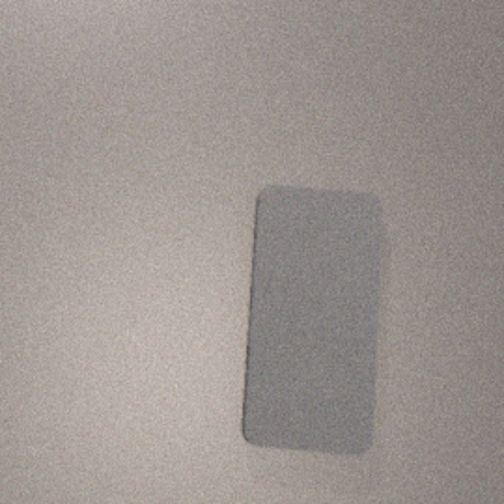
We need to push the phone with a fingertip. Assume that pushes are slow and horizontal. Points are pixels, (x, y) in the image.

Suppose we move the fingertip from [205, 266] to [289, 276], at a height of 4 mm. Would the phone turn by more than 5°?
Yes.
